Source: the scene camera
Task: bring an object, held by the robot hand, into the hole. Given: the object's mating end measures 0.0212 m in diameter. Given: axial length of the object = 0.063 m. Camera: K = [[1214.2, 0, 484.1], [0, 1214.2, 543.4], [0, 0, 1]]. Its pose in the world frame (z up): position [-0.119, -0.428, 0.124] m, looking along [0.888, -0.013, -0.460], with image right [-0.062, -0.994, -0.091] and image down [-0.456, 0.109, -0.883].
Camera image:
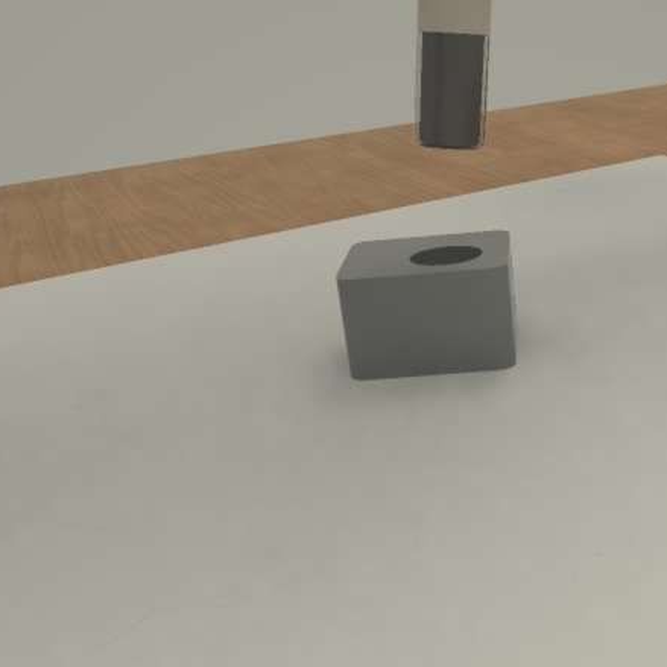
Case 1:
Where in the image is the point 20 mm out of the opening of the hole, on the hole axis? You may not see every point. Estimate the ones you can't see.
(438, 189)
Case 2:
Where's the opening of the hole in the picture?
(446, 255)
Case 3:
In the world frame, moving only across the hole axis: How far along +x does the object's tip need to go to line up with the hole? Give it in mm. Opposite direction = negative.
-5
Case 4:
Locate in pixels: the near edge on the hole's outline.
(446, 264)
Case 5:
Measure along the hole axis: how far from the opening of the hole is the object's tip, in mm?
31 mm
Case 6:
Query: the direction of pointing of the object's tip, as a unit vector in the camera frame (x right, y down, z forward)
[-0.05, 0.92, 0.38]
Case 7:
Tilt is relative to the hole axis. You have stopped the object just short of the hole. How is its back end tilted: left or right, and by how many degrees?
Right, 8°
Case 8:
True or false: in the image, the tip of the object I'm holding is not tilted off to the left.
False
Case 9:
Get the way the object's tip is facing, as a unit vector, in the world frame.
[-0.08, 0.15, -0.99]
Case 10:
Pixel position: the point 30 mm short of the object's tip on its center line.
(453, 37)
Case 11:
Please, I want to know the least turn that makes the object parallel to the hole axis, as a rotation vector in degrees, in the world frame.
[-9, -5, 0]
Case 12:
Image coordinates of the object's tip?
(449, 146)
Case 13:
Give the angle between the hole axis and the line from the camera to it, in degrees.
76 deg
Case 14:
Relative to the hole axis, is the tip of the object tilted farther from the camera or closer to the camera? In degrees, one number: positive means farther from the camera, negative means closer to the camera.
-5
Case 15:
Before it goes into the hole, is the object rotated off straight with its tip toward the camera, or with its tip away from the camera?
It's rotated with its tip toward the camera.
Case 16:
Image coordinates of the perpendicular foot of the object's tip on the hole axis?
(434, 151)
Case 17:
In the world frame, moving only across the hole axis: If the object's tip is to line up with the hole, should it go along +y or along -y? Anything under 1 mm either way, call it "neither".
+y
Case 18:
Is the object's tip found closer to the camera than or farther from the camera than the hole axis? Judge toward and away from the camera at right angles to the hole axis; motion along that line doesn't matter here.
farther
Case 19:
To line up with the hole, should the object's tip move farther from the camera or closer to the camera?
closer
